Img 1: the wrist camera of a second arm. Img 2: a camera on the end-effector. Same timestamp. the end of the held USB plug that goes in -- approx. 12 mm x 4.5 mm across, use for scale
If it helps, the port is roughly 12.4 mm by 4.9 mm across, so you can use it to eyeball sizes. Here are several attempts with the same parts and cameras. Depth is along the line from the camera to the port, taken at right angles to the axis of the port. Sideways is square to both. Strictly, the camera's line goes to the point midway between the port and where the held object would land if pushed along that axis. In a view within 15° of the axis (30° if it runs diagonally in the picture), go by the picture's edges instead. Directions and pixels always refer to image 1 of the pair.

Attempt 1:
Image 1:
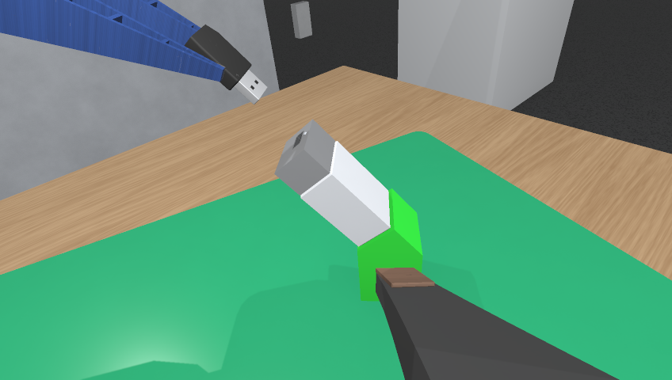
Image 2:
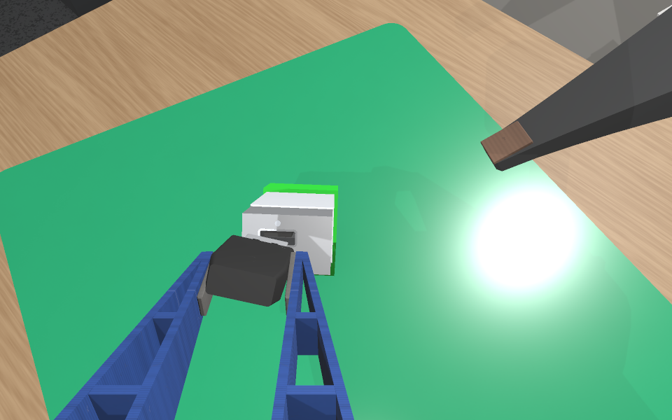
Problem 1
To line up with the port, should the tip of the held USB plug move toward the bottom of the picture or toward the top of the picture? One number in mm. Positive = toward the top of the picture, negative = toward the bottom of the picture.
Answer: -3

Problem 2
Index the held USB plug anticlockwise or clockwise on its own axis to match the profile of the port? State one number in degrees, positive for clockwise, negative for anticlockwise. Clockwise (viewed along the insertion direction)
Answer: -11

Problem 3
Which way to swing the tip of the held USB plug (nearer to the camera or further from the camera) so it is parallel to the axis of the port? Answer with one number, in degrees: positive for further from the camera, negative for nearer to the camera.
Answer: 0

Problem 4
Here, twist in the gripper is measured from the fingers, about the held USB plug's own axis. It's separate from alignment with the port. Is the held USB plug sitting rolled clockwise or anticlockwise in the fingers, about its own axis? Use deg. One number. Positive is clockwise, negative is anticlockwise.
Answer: 13
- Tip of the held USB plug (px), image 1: [261, 96]
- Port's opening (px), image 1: [298, 139]
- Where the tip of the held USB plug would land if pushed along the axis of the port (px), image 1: [303, 135]

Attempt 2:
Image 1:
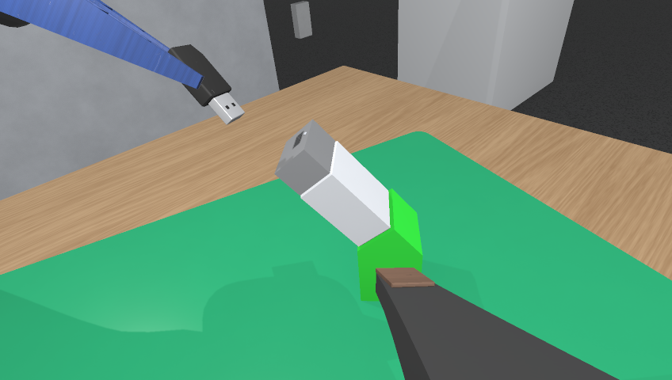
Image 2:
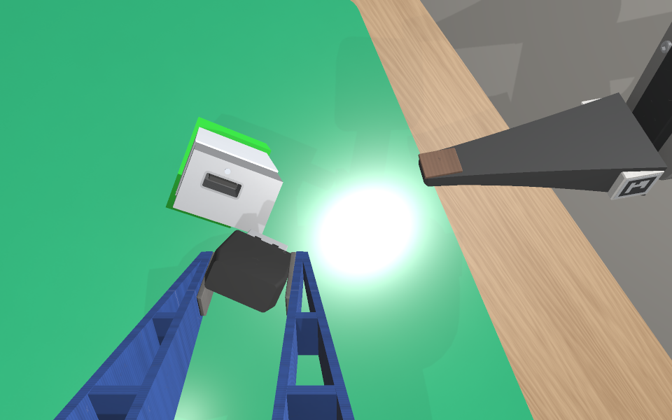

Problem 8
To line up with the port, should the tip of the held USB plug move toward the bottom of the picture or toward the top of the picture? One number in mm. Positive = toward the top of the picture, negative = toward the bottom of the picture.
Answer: 12

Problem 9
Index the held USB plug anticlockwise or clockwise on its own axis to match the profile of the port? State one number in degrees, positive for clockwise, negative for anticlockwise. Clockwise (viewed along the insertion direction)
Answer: -2

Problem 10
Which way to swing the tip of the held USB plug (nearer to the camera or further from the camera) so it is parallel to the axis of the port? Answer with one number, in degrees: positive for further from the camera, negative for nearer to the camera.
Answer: 13

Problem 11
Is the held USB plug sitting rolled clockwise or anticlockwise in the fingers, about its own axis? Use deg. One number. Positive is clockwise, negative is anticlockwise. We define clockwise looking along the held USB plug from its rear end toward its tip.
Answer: 25
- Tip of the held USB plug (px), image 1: [236, 118]
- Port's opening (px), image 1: [298, 139]
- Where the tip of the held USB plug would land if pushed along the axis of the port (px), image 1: [285, 161]

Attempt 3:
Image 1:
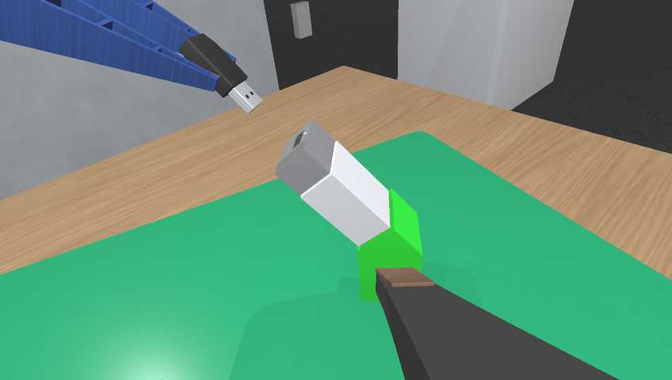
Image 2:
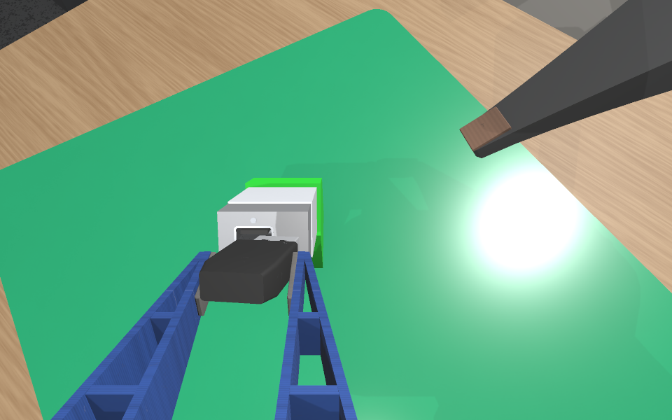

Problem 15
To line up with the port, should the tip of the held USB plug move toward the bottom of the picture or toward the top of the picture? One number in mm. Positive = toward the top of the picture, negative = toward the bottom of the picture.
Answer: 2

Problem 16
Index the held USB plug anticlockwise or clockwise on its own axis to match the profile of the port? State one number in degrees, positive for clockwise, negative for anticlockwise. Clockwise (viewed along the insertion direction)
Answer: 0

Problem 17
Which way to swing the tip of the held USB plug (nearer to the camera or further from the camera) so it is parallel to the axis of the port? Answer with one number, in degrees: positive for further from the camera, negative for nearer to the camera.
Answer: 8

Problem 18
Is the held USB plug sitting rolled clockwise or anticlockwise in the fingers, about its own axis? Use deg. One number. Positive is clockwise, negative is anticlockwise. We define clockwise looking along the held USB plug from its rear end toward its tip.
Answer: 0
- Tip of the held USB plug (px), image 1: [255, 107]
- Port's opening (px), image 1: [298, 139]
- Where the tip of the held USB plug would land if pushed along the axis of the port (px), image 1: [299, 147]

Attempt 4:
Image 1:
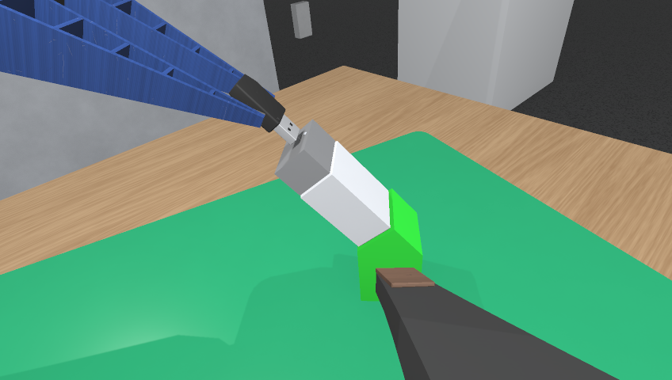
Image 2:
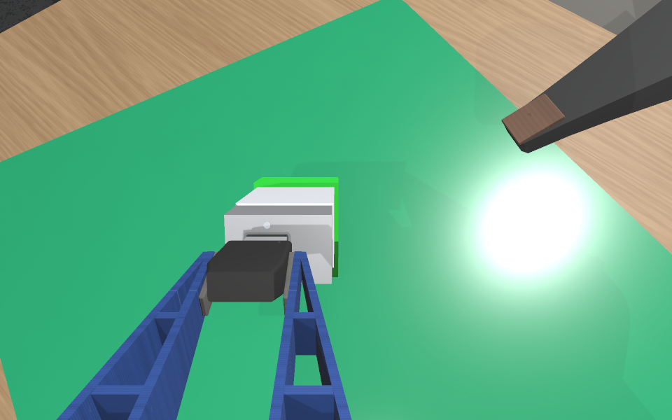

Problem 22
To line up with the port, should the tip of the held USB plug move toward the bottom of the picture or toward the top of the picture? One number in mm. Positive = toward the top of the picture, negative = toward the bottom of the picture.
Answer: 0

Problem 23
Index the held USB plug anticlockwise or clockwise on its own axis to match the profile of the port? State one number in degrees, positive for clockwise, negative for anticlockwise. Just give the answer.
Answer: 0

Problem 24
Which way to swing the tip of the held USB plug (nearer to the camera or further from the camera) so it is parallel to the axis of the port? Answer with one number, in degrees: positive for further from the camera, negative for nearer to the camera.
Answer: 0

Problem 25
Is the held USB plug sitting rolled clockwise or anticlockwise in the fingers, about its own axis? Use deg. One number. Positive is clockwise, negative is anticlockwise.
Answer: 0
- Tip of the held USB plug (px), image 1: [295, 137]
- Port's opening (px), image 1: [298, 139]
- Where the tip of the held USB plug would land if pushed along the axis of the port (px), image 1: [298, 139]

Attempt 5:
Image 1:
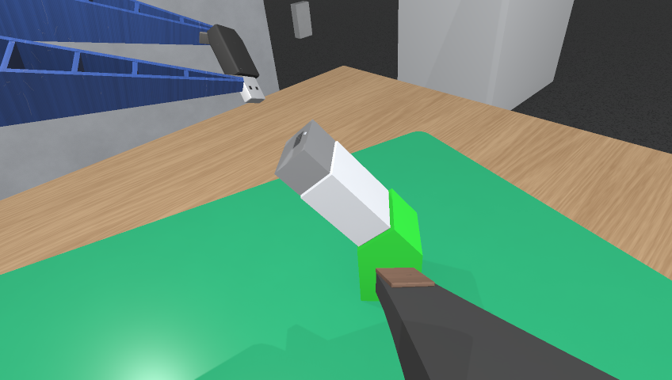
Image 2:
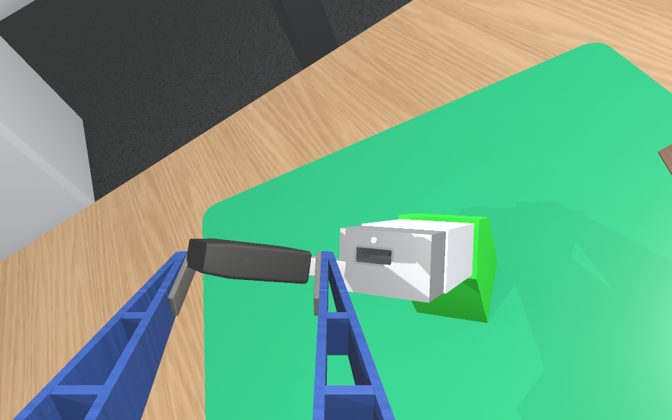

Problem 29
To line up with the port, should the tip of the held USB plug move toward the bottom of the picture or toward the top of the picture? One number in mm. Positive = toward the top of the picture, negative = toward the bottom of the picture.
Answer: 0

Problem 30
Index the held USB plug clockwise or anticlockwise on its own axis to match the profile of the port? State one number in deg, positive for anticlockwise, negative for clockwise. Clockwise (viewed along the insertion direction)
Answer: 0

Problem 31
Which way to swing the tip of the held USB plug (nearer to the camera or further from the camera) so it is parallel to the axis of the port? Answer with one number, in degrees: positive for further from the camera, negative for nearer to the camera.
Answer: 24

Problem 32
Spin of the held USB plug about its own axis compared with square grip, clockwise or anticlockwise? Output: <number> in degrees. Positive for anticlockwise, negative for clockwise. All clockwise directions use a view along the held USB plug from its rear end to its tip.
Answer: -14
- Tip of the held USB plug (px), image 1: [255, 100]
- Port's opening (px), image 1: [298, 139]
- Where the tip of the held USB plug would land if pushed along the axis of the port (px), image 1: [298, 139]
